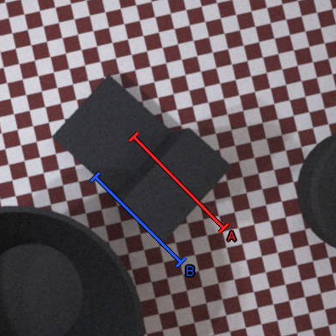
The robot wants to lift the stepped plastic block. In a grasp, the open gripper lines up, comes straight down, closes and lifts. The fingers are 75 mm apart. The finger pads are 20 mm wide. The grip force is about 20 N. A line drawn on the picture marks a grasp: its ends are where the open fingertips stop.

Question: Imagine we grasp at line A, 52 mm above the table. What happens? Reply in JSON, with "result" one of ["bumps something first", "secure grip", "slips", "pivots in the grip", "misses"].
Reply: {"result": "secure grip"}
